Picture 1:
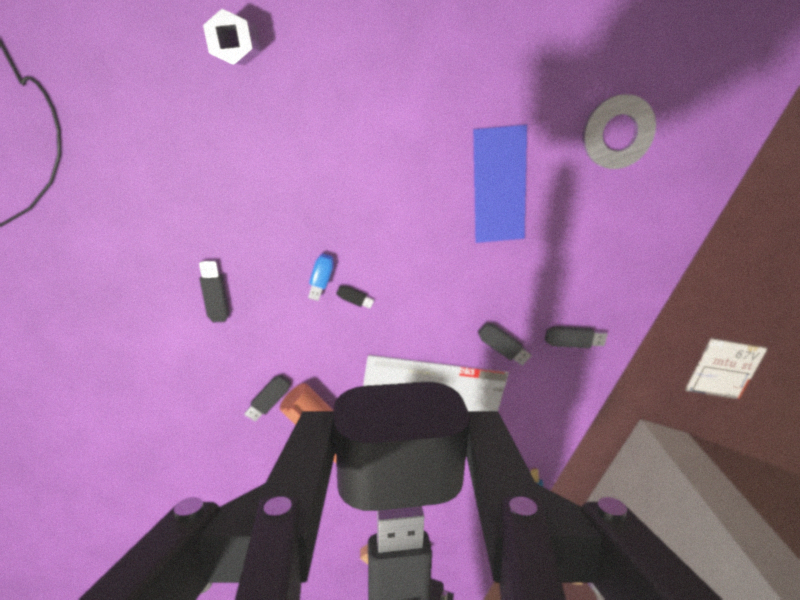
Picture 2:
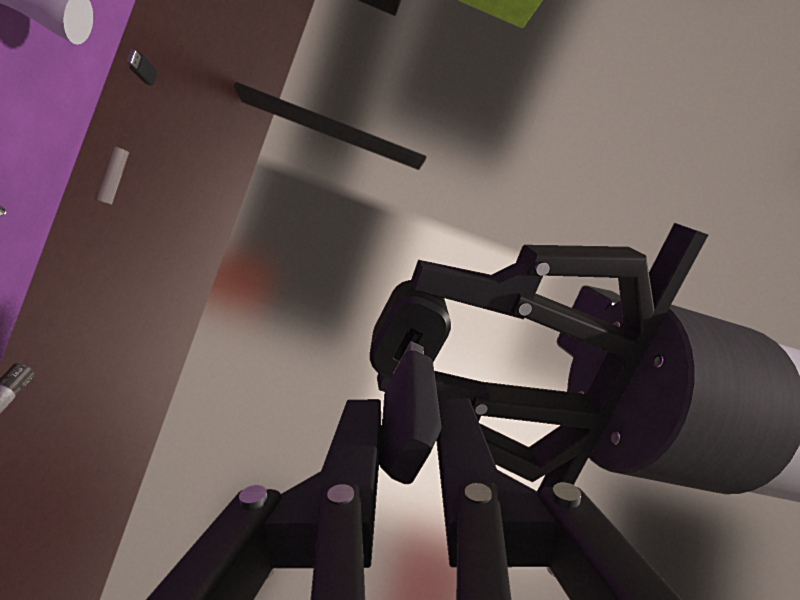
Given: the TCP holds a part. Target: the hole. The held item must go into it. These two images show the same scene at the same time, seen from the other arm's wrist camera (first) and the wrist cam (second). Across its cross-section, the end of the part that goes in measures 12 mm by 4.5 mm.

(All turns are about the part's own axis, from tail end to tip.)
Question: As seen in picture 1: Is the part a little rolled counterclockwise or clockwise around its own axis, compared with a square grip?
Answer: Counterclockwise
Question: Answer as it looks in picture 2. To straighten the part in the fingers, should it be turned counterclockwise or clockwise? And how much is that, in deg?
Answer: Counterclockwise, 27°
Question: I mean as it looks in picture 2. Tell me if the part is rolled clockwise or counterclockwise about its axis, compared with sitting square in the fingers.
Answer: Clockwise
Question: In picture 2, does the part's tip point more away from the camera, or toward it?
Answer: Away
